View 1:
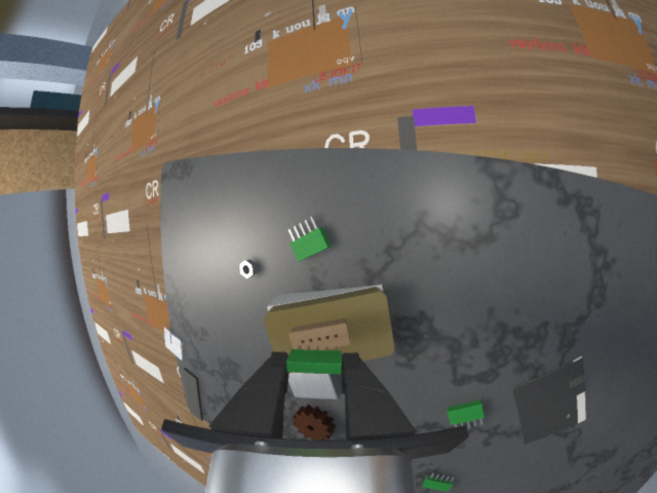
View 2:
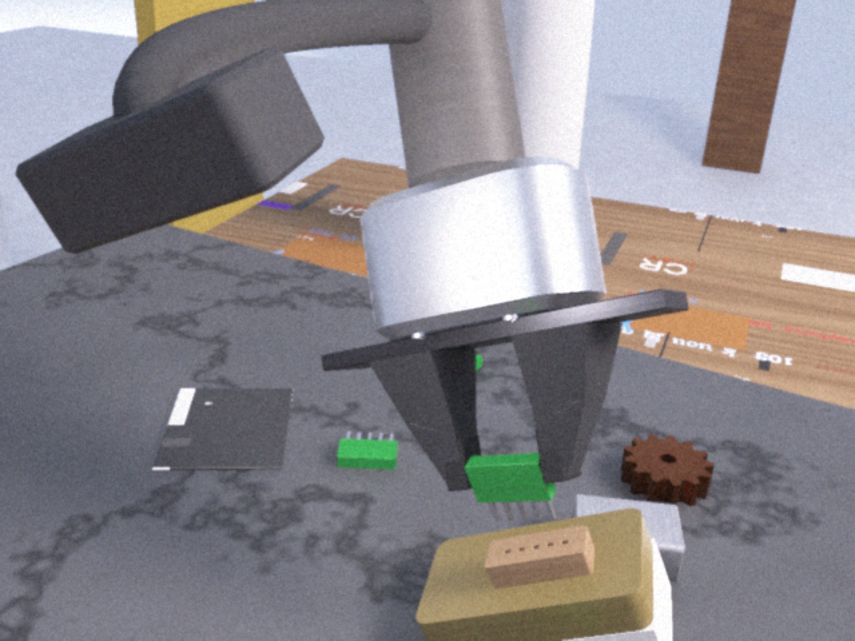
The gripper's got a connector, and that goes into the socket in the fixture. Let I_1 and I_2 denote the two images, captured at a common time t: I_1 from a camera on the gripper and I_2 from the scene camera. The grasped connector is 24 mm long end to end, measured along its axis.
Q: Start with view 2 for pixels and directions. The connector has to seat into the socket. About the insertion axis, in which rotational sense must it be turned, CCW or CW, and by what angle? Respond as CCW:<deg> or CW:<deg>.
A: CCW:12

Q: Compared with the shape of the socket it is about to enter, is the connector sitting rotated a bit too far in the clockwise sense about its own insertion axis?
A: Yes
